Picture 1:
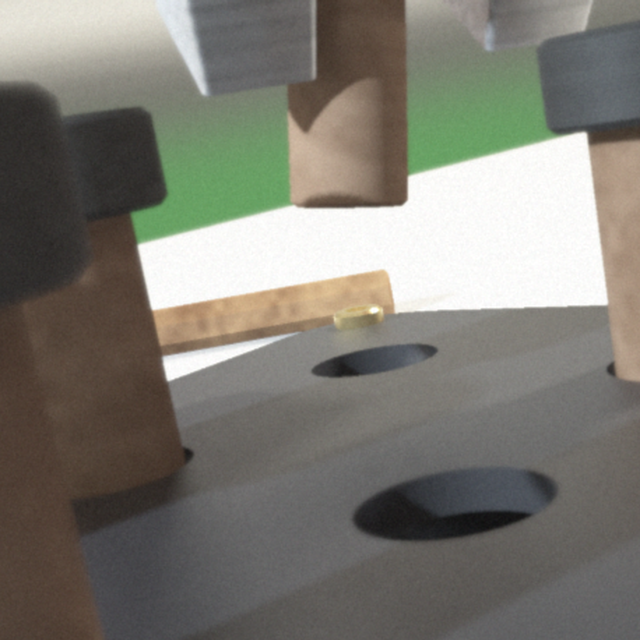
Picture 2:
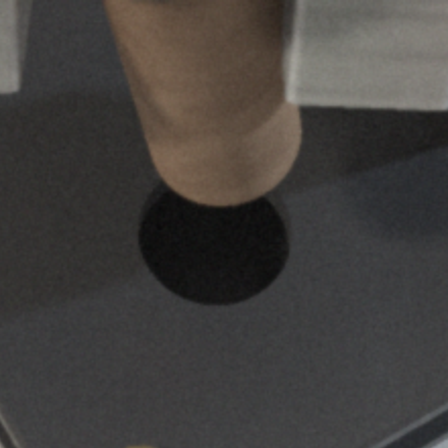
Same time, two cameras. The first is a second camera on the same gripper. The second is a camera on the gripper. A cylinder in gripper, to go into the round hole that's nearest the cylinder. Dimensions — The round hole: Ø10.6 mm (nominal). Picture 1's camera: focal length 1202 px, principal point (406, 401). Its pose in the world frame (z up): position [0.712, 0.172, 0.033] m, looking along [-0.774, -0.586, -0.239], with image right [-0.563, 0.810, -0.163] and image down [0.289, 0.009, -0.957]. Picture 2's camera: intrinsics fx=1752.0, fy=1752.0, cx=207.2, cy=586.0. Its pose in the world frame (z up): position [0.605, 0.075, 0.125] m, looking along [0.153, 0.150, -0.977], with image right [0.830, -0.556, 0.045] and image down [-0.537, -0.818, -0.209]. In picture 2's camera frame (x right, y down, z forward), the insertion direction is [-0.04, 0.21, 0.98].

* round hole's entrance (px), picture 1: (374, 360)
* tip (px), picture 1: (350, 207)
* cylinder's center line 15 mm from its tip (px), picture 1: (345, 8)
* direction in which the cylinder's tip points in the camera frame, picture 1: [0.01, 0.98, 0.19]
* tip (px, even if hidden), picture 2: (225, 138)
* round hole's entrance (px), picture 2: (215, 232)
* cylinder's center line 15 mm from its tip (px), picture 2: (196, 7)
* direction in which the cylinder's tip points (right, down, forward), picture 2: [0.11, 0.21, 0.97]
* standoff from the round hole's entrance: 12.6 mm
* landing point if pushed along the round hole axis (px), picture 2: (215, 223)
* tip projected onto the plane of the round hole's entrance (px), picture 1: (377, 361)
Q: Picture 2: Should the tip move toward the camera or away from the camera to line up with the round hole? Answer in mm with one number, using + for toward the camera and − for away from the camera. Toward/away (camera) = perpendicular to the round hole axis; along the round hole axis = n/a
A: 0.7
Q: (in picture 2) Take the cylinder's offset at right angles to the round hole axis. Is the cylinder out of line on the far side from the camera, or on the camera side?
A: On the far side from the camera, 0.7 mm.
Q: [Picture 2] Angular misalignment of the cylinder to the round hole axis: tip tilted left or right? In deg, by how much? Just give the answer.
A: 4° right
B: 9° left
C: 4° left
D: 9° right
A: D
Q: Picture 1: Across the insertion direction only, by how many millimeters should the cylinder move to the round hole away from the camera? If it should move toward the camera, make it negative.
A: +0.7 mm
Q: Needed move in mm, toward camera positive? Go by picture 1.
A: -0.7 mm
